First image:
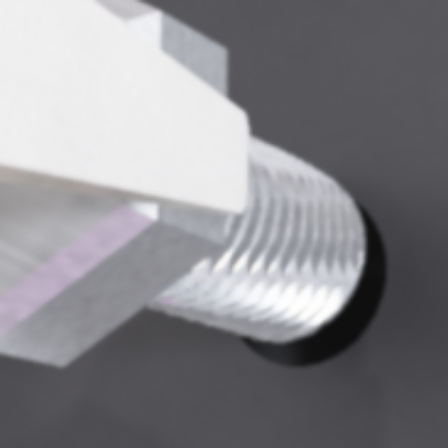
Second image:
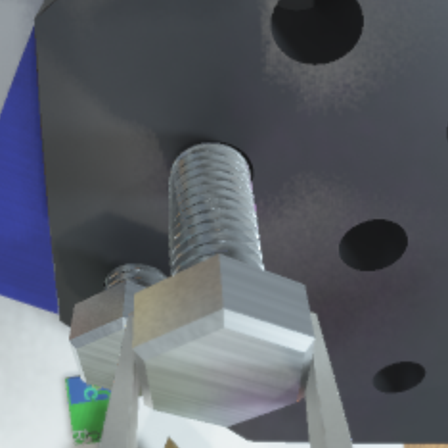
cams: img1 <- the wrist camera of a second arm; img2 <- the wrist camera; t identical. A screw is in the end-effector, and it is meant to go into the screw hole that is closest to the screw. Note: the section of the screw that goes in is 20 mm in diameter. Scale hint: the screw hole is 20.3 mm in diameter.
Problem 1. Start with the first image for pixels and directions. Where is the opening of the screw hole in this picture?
(305, 276)
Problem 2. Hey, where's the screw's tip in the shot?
(287, 253)
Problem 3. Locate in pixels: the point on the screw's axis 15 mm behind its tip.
(226, 229)
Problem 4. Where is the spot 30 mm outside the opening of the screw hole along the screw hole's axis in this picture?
(169, 229)
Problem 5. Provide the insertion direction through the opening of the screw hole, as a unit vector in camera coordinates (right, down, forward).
[0.30, 0.31, 0.90]
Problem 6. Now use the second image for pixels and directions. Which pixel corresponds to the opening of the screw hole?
(213, 174)
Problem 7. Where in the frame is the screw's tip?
(209, 173)
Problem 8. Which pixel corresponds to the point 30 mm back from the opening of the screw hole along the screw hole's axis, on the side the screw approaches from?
(215, 259)
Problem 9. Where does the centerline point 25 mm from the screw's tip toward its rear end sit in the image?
(214, 243)
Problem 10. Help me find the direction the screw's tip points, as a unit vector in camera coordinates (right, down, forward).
[-0.04, -0.75, 0.66]
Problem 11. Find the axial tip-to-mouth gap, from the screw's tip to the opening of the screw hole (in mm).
2.6
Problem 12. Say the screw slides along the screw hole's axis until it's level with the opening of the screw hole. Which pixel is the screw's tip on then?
(209, 167)
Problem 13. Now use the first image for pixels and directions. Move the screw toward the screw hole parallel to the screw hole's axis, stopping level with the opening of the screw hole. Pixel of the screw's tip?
(297, 257)
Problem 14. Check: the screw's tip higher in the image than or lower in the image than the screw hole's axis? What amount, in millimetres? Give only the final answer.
1.7 mm higher
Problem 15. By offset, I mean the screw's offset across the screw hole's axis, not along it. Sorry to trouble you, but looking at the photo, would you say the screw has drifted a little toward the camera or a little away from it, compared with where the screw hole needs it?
away
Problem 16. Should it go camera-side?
Yes.
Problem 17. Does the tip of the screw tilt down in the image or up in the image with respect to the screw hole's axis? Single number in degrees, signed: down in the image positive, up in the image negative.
1
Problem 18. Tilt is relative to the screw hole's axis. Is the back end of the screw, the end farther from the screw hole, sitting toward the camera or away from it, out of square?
Toward the camera
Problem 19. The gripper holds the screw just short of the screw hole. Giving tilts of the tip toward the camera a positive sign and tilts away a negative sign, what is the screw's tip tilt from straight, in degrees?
-2°
